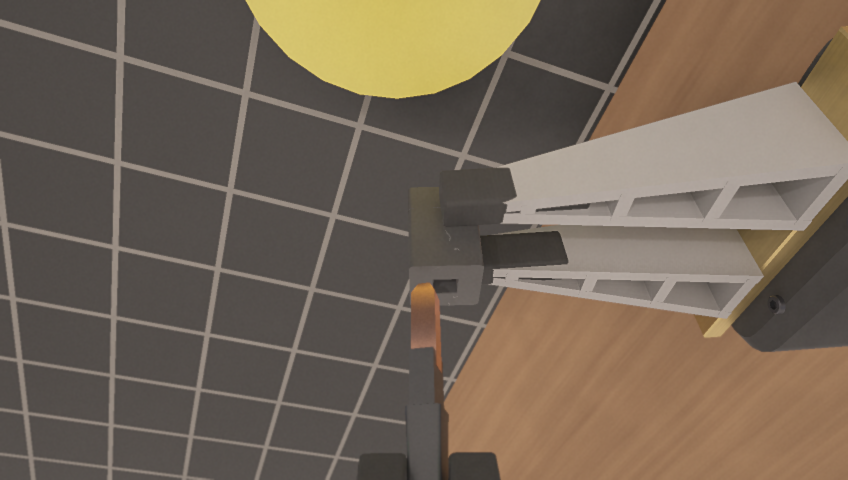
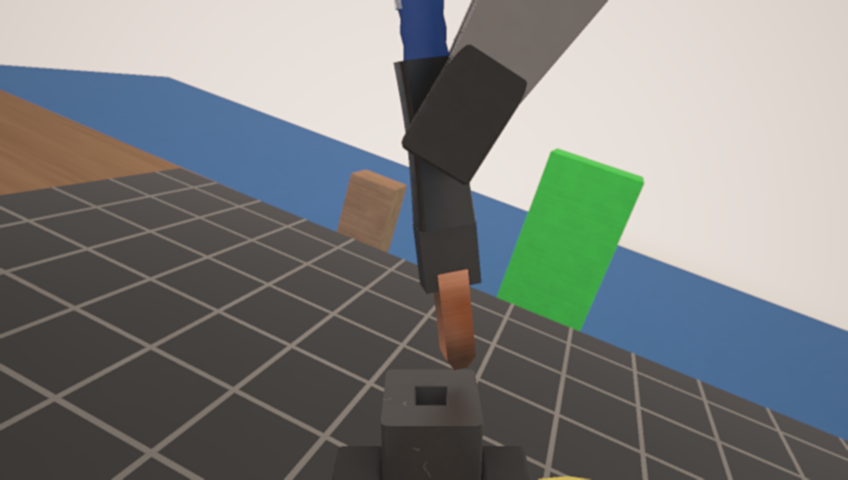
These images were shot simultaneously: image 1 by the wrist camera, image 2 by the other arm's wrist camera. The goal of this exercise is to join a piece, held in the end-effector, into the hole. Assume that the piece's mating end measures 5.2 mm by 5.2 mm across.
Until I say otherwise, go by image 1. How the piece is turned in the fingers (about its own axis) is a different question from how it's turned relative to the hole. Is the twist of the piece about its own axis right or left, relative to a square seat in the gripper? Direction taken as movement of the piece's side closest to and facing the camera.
left

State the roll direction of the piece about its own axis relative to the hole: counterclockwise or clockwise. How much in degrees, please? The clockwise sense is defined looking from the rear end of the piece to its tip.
counterclockwise, 13 degrees

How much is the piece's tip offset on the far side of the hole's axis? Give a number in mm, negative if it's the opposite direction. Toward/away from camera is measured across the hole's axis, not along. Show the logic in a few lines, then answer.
Image 1: tip at [425, 285], hole at [445, 286]
Image 2: tip at [459, 365], hole at [431, 395]
Let g be the gap along the axis, d the offset away from image 1's camera, and s the offset to the right in image 1
s ≈ -4.5 mm
In image 1 it looks -0.5 mm out along the axis: 0.84 g + 0.55 d + 0.01 s = -0.5
In image 2 it looks 5.0 mm across the axis (right is positive): -1.0 d + 0.07 s = 5.0
Solving: g = 2.9 mm, d = -5.3 mm
So: -5.3

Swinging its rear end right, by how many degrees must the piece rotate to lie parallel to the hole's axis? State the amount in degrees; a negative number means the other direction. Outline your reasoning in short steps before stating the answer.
Tip at [425, 285]
30 mm back along its center line: [427, 426]
If it were straight, that would be at [430, 421]
The difference has a component of 3.1 px left
At about 5.33 px/mm, that's 3.1 / 5.33 = 0.6 mm
Its rear end leans asin(0.6 / 30) = 1° that way, so its tip points right
So: 1

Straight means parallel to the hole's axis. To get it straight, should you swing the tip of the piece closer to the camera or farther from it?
farther

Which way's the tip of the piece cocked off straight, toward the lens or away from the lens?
Toward
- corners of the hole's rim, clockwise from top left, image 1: [433, 280], [458, 279], [456, 293], [432, 293]
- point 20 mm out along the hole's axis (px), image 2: [431, 289]
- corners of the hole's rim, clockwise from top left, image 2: [415, 385], [446, 385], [448, 404], [414, 404]
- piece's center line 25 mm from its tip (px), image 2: [445, 234]
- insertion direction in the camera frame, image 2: [0.00, 0.95, 0.30]
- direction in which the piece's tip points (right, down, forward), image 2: [0.11, 0.95, 0.29]
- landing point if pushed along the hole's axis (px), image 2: [458, 379]
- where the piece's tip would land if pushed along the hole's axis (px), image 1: [424, 274]

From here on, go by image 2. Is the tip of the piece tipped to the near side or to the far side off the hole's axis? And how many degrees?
0 degrees
